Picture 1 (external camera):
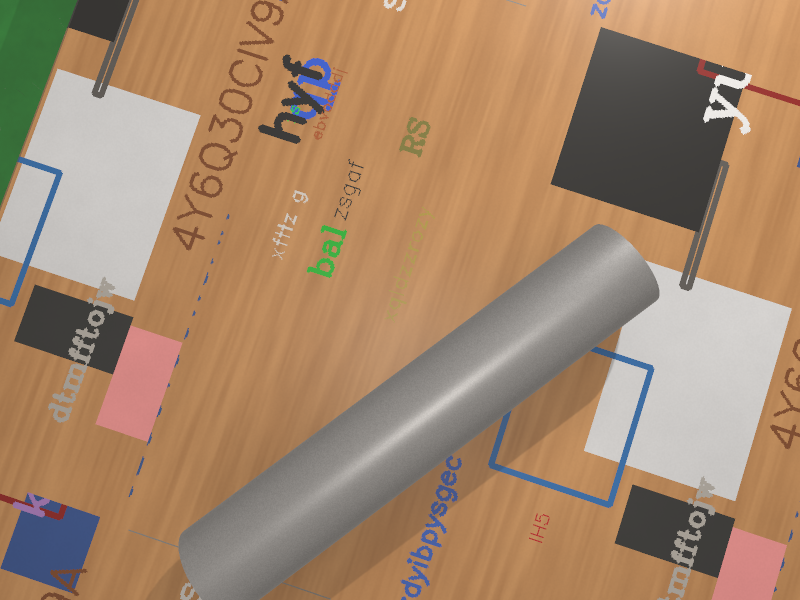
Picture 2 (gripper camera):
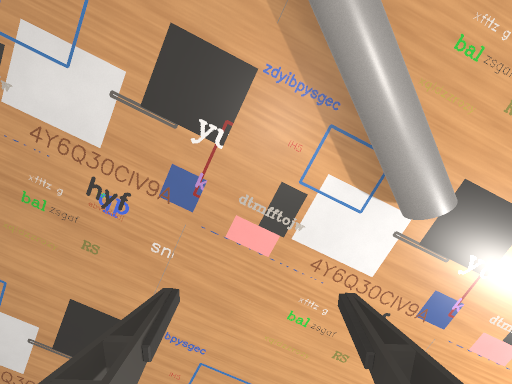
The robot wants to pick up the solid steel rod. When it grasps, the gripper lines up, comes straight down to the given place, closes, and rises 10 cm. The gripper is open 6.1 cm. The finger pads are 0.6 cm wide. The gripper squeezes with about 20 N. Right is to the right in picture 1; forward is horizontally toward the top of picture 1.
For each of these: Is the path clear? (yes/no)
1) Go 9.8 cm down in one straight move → yes
